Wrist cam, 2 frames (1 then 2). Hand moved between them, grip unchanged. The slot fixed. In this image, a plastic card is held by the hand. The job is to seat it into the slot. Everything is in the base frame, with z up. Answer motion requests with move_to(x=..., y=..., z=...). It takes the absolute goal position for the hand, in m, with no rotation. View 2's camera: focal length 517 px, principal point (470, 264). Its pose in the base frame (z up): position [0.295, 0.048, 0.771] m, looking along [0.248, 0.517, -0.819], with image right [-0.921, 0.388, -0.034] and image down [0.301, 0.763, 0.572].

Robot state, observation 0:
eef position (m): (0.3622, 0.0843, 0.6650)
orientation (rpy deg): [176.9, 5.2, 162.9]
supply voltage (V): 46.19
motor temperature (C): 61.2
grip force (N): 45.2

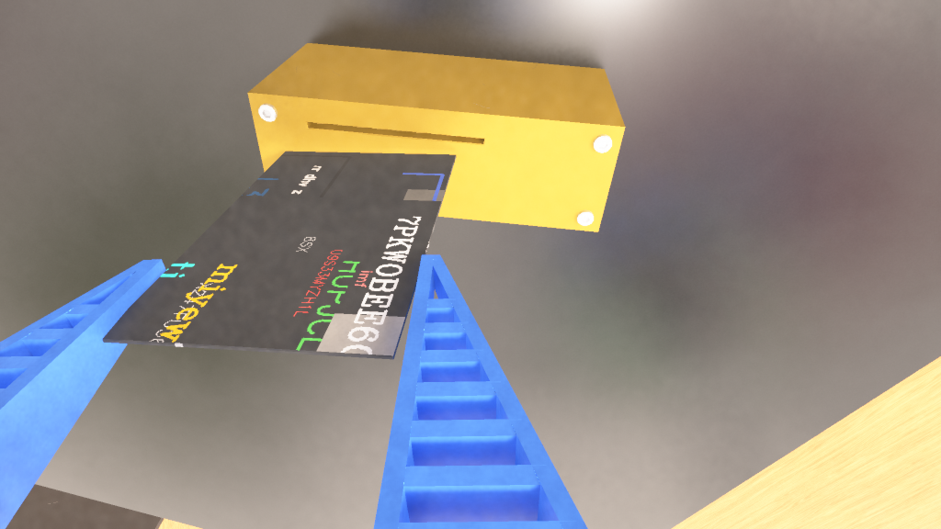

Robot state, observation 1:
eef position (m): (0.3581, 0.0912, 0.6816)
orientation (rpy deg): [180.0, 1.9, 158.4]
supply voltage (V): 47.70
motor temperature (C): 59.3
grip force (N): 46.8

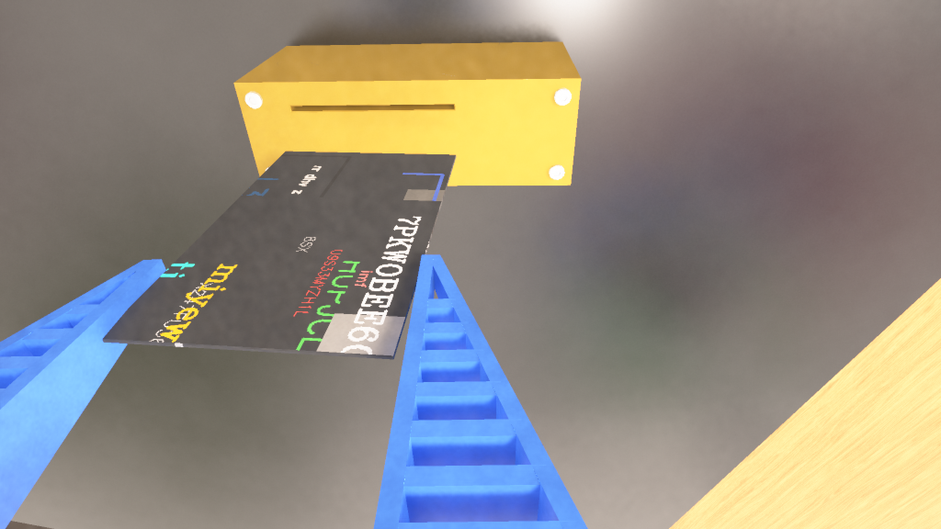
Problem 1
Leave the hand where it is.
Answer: move_to(x=0.3581, y=0.0912, z=0.6816)
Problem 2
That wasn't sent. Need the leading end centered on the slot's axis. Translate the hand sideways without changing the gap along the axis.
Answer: move_to(x=0.3572, y=0.0831, z=0.6816)
